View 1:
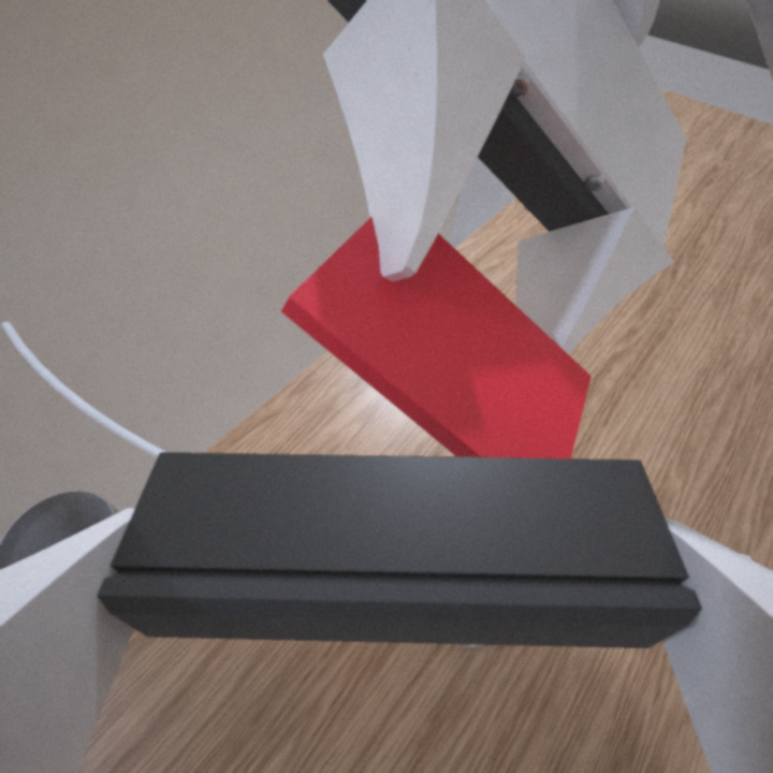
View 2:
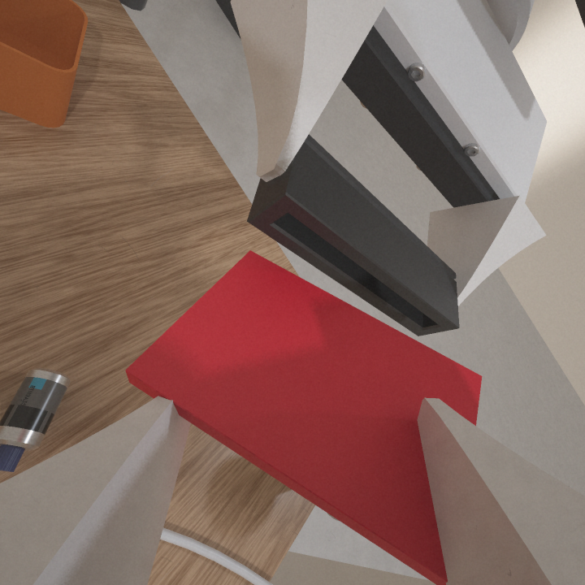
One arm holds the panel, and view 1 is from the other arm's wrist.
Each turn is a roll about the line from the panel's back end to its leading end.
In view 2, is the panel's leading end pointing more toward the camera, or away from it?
Away

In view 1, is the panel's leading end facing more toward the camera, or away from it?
Toward

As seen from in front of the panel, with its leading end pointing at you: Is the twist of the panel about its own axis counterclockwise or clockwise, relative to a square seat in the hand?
Counterclockwise
